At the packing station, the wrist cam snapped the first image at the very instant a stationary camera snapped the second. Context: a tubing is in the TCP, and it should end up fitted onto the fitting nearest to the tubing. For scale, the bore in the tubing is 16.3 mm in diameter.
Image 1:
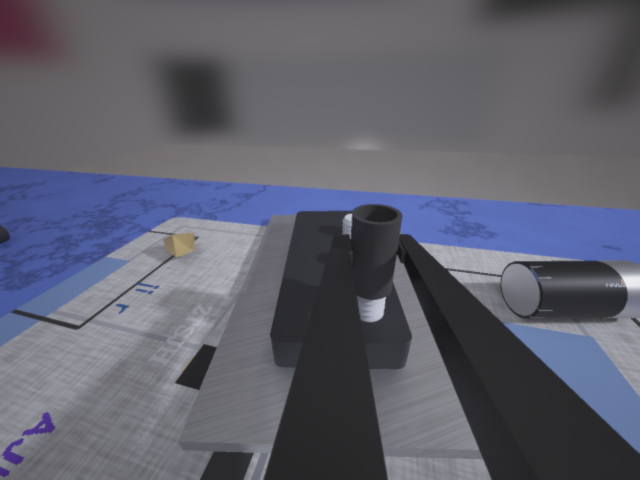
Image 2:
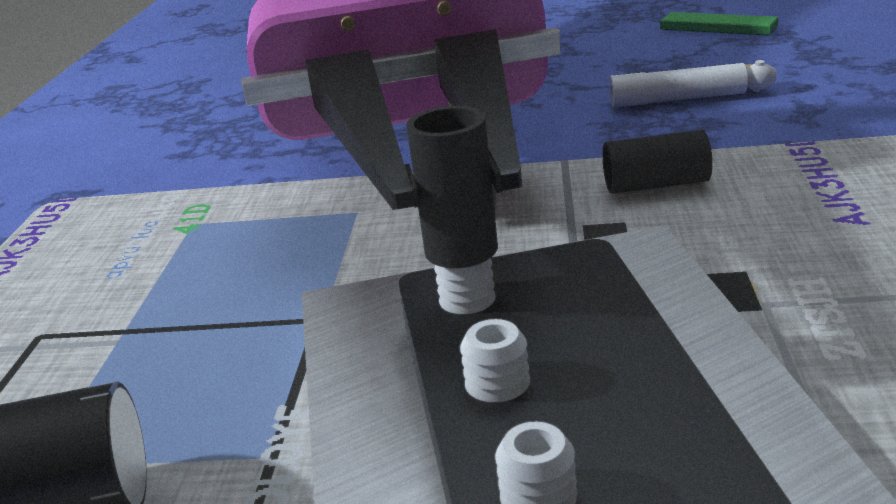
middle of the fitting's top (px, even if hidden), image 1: [369, 288]
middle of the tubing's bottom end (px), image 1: [369, 285]
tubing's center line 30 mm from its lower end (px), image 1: [375, 230]
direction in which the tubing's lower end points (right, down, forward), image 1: [0.03, 0.88, 0.48]
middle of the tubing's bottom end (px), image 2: [461, 250]
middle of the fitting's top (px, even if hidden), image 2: [461, 255]
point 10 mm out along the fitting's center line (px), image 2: [458, 222]
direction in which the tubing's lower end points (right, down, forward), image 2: [0.11, 0.87, 0.49]
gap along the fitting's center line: 1.6 mm
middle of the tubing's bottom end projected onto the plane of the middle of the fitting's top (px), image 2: [461, 255]
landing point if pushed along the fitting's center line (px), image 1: [369, 288]
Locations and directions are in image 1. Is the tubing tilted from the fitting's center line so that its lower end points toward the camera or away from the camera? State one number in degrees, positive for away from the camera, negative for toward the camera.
0
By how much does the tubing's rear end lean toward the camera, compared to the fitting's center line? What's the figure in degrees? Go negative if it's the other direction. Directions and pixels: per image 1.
0
